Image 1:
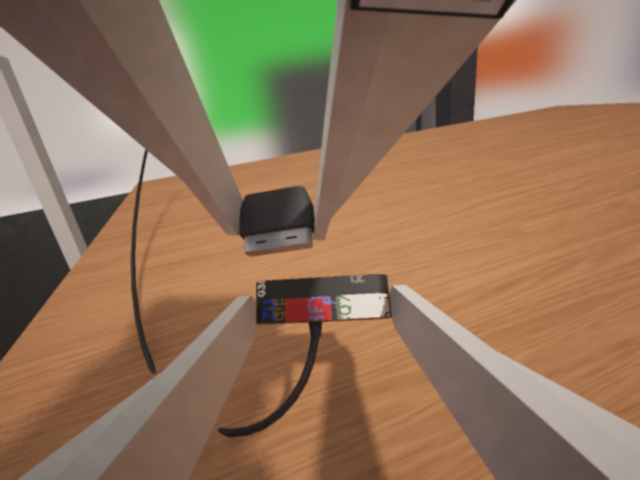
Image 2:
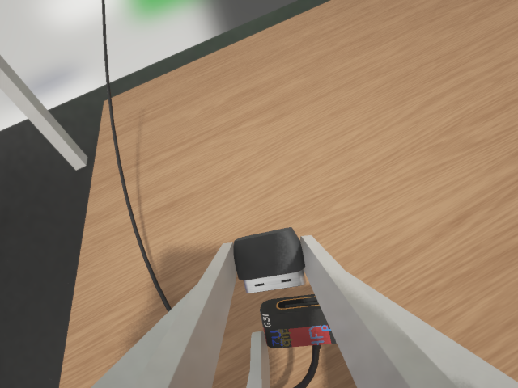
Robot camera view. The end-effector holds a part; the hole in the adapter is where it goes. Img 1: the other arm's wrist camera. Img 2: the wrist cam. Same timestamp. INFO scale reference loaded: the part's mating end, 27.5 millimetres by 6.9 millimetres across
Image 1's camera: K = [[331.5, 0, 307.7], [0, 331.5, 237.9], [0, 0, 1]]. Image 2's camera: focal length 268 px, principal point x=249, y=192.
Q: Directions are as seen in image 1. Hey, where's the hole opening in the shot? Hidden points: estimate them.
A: x=313, y=280

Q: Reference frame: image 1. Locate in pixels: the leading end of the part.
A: x=279, y=250

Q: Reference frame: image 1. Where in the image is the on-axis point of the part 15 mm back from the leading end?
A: x=277, y=215

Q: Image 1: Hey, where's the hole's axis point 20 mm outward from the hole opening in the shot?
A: x=311, y=233

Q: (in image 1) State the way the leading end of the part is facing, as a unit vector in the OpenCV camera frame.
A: [0.08, 0.93, -0.36]

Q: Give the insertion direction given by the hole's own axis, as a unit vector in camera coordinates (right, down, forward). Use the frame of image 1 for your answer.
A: [0.04, 0.96, -0.28]

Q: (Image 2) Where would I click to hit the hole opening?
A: x=308, y=301

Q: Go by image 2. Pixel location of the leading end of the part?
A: x=275, y=287

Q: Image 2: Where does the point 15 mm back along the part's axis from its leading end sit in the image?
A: x=267, y=254

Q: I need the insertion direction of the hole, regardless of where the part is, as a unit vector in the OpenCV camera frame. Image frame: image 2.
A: [0.20, 0.98, 0.04]

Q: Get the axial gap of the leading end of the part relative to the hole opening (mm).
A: 11.7

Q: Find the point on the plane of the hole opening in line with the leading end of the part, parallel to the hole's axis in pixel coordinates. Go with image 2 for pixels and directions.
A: x=280, y=312

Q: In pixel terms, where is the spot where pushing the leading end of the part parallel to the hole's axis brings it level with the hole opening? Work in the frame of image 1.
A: x=279, y=279

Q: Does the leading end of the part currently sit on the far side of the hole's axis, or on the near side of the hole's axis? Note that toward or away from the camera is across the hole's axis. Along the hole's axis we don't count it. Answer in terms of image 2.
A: Near side

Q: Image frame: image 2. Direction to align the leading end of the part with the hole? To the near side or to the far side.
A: Far side

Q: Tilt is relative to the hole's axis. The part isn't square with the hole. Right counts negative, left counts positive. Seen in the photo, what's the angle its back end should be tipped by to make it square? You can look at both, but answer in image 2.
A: -2°

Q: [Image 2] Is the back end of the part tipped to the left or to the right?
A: left

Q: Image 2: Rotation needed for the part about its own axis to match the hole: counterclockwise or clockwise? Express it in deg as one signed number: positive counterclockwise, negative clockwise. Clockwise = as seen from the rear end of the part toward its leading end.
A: 4

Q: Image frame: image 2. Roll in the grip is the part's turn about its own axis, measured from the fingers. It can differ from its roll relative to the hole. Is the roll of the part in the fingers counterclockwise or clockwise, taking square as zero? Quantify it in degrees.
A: 12° clockwise

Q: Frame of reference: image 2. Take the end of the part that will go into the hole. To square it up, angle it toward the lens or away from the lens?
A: Away from the lens

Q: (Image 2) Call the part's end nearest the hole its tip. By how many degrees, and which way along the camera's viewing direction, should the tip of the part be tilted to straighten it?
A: 5° away from the camera

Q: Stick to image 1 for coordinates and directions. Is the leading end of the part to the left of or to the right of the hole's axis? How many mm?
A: 13.3 mm left

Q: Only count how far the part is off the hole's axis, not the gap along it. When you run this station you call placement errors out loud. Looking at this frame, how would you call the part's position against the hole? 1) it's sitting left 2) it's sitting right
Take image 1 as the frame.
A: 1

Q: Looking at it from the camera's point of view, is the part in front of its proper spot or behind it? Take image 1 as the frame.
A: front

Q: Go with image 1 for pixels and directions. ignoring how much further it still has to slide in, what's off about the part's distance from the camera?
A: it's too close
